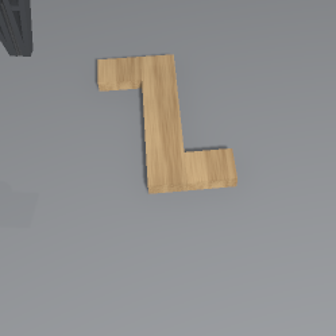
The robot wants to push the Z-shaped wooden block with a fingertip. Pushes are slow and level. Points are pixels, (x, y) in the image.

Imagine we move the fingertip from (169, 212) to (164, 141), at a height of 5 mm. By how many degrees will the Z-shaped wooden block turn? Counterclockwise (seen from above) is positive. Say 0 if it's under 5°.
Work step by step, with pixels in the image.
In the image, it goes mostly up.
The center of mass is at (162, 118).
The push's line passes through the center of mass.
Pushing up, through the center of mass, slides it with almost no turn.
Answer: 0
